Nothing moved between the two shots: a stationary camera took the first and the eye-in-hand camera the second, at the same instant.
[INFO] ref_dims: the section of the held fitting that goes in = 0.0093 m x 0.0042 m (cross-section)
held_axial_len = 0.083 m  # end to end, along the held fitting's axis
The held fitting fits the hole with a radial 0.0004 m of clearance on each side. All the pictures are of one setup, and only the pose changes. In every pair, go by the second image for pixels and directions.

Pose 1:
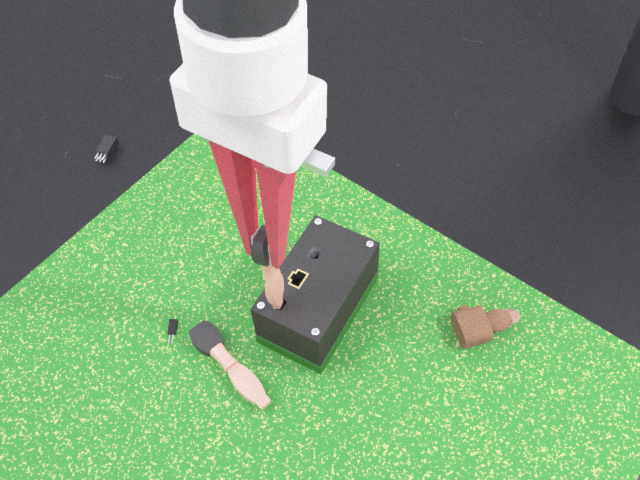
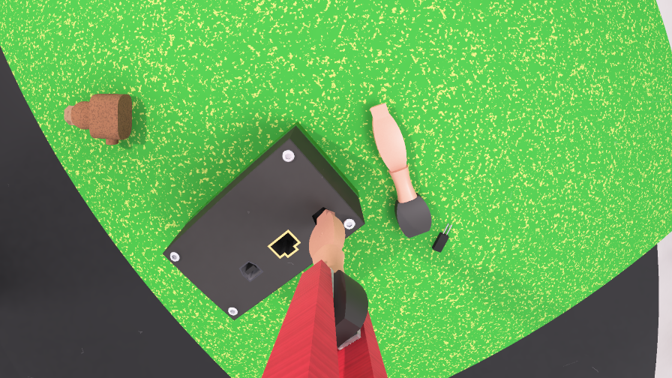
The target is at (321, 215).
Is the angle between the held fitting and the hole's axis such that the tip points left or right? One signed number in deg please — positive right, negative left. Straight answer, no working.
-2.1

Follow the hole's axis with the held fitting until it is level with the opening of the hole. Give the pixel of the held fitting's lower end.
(324, 215)

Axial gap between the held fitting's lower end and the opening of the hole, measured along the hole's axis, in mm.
1 mm

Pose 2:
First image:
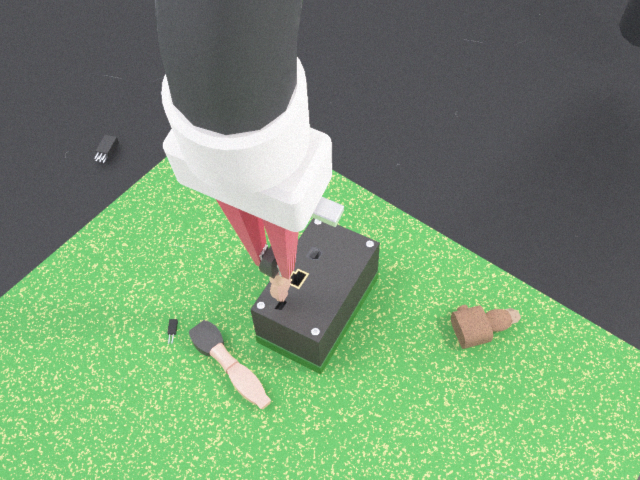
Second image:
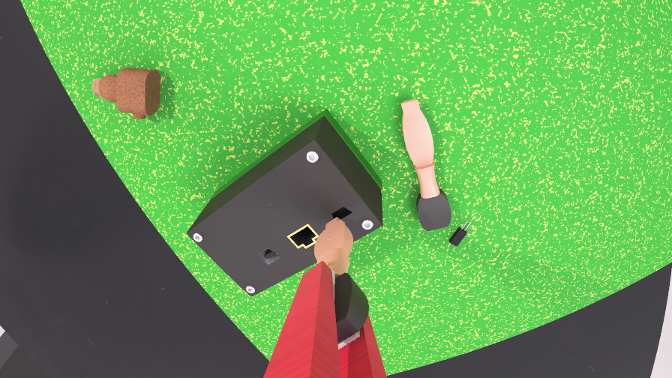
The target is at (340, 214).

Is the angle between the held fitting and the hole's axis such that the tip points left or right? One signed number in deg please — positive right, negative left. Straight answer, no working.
-3.2

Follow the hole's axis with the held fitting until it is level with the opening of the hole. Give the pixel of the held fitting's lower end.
(334, 217)

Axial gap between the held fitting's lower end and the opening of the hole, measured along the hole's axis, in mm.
5 mm

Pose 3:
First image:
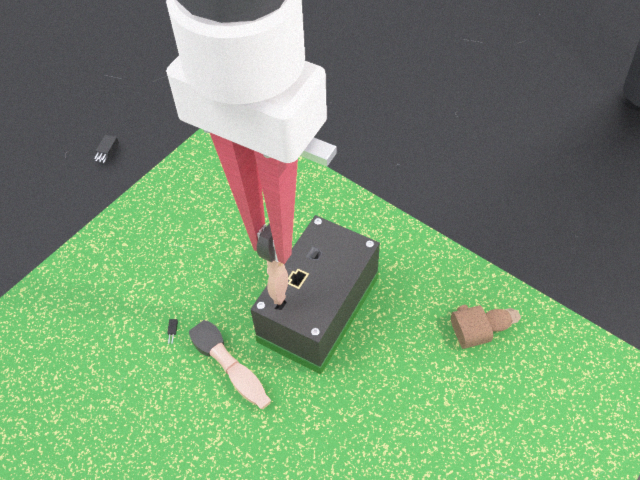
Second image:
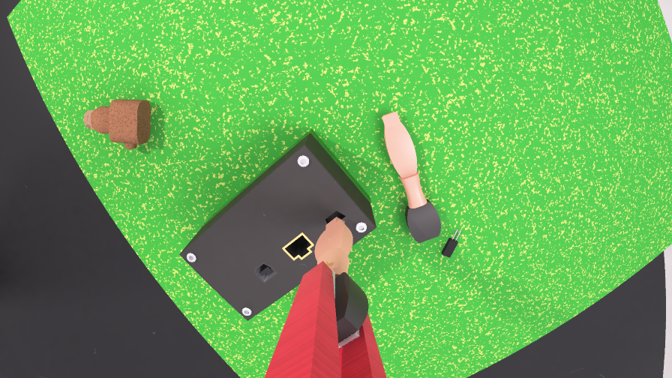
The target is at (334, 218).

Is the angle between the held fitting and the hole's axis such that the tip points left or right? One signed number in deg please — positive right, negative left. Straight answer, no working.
0.0

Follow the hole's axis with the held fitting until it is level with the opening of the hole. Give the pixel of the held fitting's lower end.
(334, 218)

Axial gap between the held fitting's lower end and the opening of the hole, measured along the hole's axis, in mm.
6 mm

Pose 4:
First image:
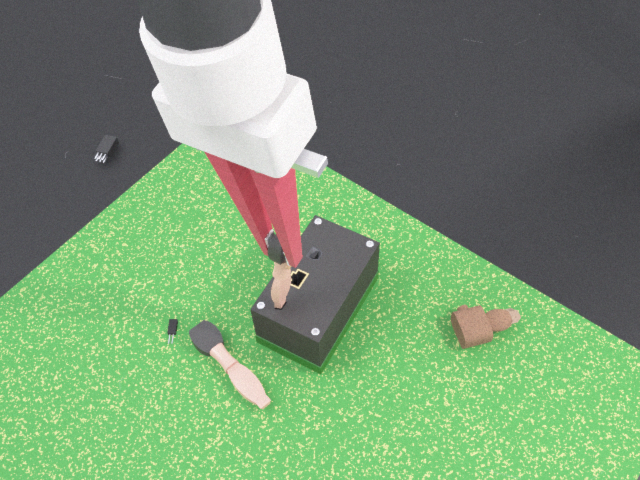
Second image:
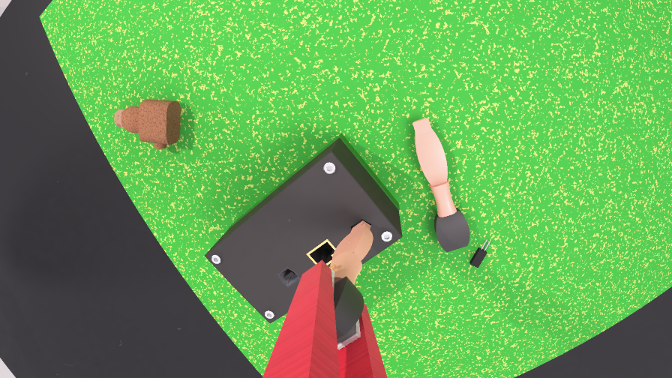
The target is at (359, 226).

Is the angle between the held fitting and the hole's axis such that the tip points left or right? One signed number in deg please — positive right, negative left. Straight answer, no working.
5.4

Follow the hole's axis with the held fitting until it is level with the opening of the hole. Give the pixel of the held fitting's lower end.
(360, 224)

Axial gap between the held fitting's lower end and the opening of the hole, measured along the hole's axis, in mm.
4 mm

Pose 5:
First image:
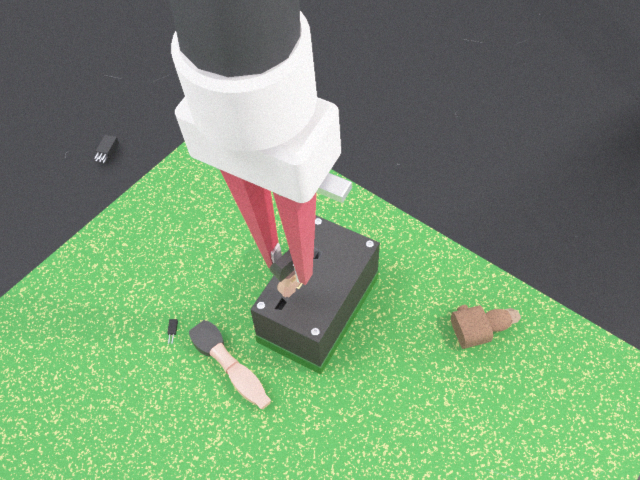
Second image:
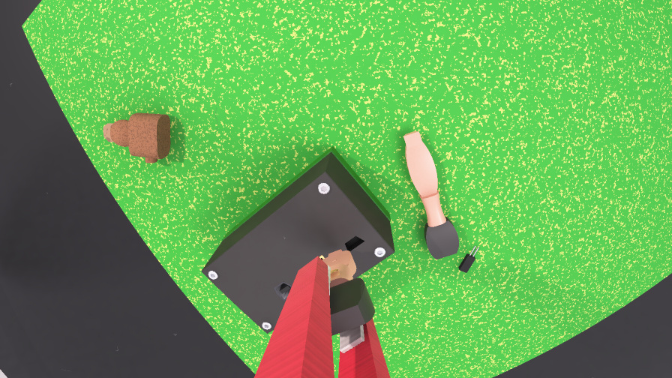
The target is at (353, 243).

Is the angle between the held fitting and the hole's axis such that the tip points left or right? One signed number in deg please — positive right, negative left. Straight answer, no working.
-2.6

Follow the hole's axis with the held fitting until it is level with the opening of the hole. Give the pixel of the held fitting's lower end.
(337, 248)

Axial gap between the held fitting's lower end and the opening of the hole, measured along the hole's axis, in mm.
7 mm
